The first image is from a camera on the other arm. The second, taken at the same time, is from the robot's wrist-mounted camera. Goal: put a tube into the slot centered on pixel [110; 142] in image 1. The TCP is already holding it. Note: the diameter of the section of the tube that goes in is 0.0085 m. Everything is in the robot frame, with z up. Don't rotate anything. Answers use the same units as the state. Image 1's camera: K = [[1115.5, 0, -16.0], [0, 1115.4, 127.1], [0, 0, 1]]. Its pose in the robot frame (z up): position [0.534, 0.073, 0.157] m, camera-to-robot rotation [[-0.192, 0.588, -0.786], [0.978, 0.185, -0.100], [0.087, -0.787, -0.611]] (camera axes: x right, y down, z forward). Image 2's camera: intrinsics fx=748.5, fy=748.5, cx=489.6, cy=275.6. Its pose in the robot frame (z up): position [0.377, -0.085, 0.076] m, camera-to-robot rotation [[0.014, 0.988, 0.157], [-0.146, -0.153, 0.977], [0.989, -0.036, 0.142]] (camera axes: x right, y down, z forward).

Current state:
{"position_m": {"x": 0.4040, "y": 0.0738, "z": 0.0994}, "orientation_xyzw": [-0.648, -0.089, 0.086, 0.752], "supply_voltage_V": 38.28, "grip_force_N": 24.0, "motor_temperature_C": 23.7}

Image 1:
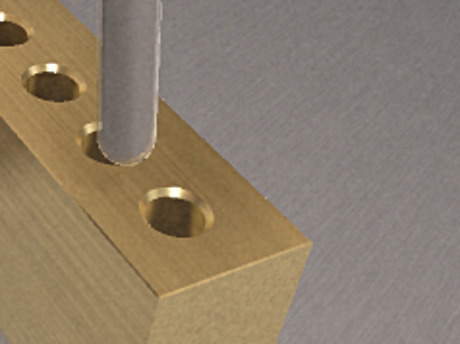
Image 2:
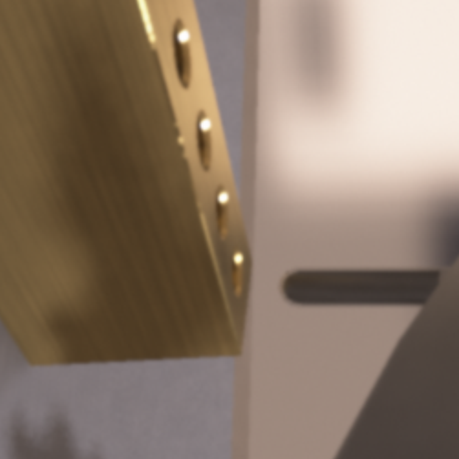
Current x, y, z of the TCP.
{"x": 0.4040, "y": 0.0738, "z": 0.0994}
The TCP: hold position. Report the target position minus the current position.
{"x": 0.0000, "y": 0.0000, "z": 0.0000}
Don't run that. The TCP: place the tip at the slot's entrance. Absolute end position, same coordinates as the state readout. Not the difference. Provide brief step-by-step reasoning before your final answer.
Now at {"x": 0.4040, "y": 0.0738, "z": 0.0994}
Move by {"x": -0.0165, "y": -0.0024, "z": -0.0103}
x: 0.4040 - 0.0165 = 0.3875
y: 0.0738 - 0.0024 = 0.0714
z: 0.0994 - 0.0103 = 0.0891
Answer: {"x": 0.3875, "y": 0.0714, "z": 0.0891}
